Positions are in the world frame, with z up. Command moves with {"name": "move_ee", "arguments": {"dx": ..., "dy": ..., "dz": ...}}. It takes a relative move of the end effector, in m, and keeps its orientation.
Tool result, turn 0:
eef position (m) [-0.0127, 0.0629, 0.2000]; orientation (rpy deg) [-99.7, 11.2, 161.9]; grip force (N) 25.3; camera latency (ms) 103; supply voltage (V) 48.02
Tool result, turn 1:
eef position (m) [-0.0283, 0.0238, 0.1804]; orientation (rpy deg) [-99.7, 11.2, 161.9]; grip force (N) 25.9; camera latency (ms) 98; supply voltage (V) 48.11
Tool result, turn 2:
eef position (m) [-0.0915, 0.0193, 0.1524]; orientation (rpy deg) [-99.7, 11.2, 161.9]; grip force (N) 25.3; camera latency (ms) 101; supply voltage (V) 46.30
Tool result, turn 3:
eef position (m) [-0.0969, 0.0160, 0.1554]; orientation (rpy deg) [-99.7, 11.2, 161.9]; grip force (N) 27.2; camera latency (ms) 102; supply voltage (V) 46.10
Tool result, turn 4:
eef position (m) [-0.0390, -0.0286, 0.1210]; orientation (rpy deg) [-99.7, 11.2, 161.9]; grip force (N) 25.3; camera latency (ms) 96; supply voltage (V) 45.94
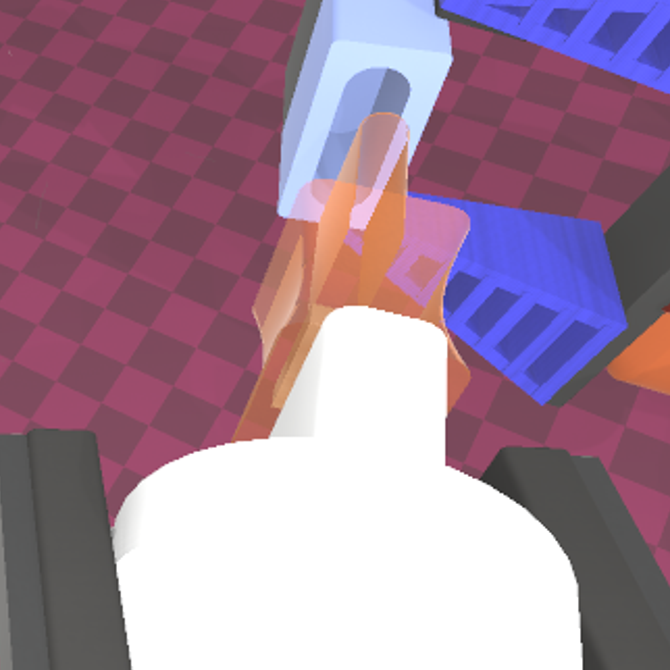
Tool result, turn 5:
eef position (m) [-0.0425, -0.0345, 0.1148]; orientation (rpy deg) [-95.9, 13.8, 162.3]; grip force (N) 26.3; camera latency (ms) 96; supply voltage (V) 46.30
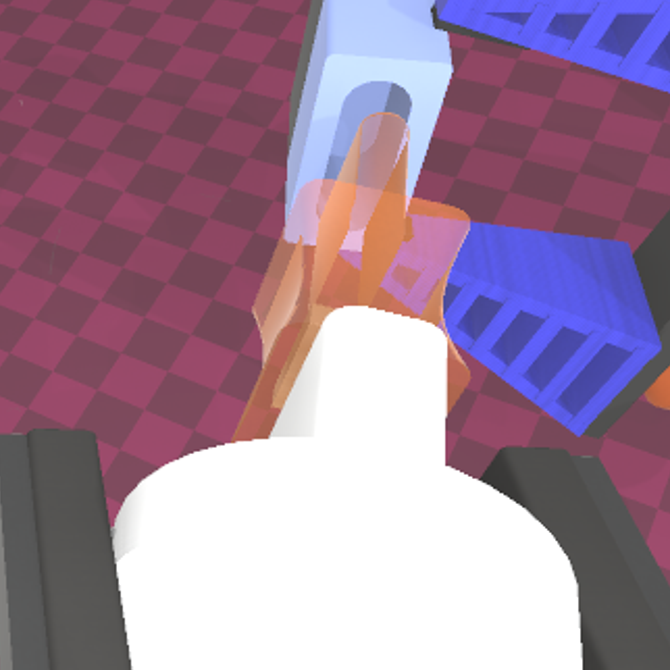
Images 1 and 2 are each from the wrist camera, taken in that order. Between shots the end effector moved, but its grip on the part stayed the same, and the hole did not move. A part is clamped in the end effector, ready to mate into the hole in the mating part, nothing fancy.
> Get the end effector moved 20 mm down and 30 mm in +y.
{"name": "move_ee", "arguments": {"dx": 0.0000, "dy": 0.0300, "dz": -0.0200}}

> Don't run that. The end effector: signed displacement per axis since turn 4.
[-0.0035, -0.0059, -0.0062]
